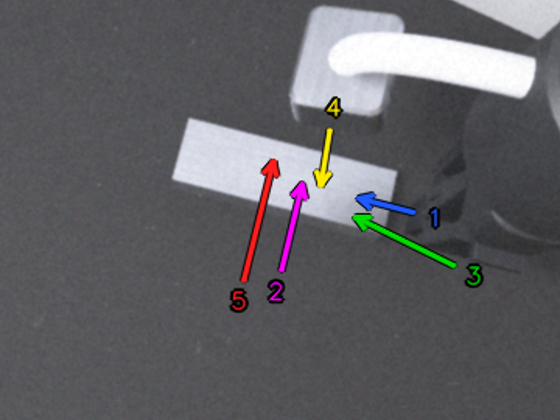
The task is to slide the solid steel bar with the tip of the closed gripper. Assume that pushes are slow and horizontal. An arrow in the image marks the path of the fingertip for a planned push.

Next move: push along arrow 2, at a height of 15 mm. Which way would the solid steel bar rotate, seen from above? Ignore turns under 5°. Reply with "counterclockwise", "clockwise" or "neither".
counterclockwise
